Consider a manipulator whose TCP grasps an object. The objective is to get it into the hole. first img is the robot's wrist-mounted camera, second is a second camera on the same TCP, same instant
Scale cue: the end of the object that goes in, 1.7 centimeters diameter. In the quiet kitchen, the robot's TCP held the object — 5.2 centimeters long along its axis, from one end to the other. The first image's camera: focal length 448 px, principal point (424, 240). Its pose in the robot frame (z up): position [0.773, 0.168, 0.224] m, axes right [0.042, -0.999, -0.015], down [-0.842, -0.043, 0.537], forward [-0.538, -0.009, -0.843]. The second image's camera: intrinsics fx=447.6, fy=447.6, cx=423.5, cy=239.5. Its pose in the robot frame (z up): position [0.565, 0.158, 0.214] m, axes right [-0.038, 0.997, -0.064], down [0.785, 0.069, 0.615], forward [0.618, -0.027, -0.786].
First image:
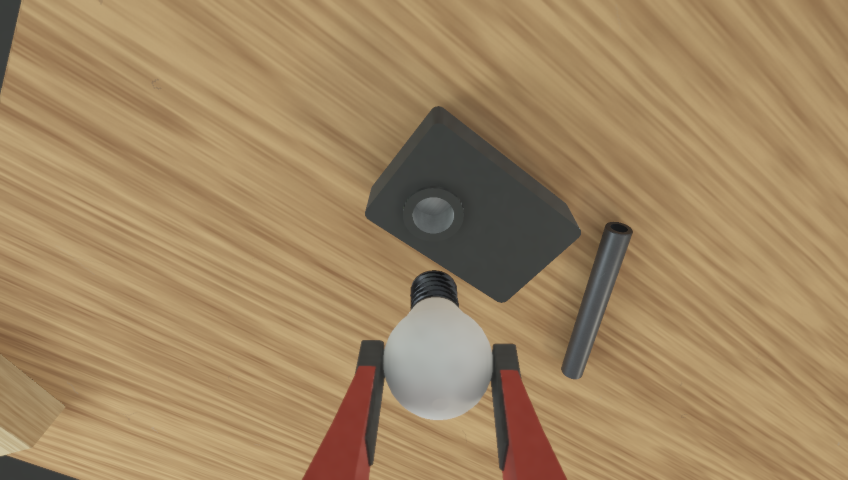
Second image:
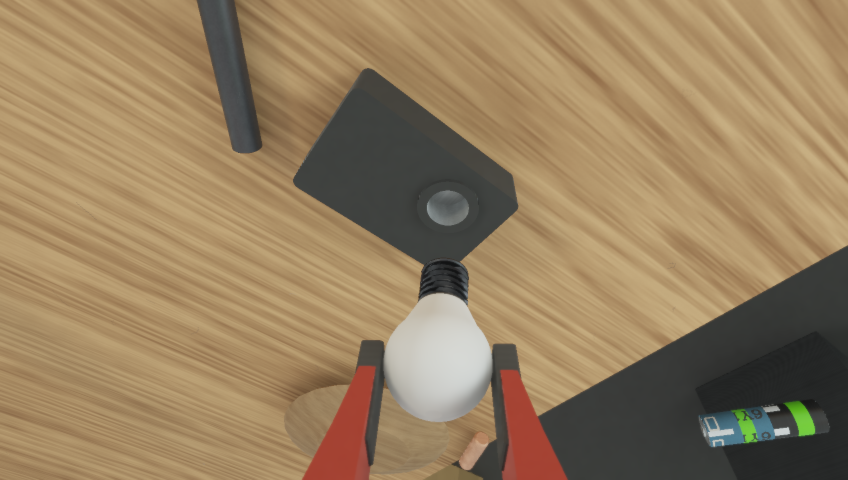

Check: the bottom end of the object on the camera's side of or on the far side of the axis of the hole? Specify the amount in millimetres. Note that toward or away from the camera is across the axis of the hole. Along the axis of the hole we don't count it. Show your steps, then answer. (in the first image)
The first image: leading end at (433, 288), hole at (433, 215)
The second image: leading end at (445, 273), hole at (447, 208)
Let g be the gap along the axis, d the offset away from the first image's camera, and s the offset to the right in the first image
s ≈ 0.0 mm
In the first image it looks 26.2 mm out along the axis: 0.49 g + 0.87 d = 26.2
In the second image it looks 22.8 mm out along the axis: 0.56 g - 0.83 d + 0.01 s = 22.8
Solving: g = 46.5 mm, d = 3.9 mm
Answer: 3.9 mm to the far side
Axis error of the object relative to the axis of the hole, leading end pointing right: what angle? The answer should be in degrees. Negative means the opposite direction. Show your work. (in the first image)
Leading end at (433, 288)
50 mm back along its center line: (440, 398)
If it were straight, that would be at (434, 405)
The difference has a component of 6.0 px right
At about 3.77 px/mm, that's 6.0 / 3.77 = 1.6 mm
Its tail end leans asin(1.6 / 50) = 2° that way, so its leading end points left
Answer: -2
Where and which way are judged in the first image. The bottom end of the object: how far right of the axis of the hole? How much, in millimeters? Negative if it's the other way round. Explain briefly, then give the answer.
Leading end at (433, 288), hole at (433, 215)
Gap along the axis ≈ 46.5 mm
Pushed straight in, it lands at (433, 223)
Its miss has a component of 0.1 px left
Scale that way ≈ 2.24 px/mm
Offset = 0.1 / 2.24 = 0.0 mm
Answer: 0.0
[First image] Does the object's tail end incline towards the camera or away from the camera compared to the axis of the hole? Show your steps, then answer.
If it were straight, the object would be seen about 39° from end-on
It's seen about 35° from end-on
Its tail end leans 39 - 35 = 4° towards the camera, so its leading end points away from the camera
Answer: Towards
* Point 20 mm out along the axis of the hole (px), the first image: (433, 240)
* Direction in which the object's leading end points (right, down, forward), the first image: [-0.02, -0.48, 0.87]
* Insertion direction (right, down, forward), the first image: [0.02, -0.54, 0.84]
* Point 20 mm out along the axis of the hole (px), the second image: (446, 236)
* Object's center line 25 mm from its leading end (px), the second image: (440, 331)
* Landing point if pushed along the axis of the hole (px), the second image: (448, 201)
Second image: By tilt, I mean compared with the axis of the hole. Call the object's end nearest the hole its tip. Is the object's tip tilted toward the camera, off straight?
Yes.
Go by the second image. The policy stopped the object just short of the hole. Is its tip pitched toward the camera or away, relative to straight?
Its tip is pitched toward the camera.
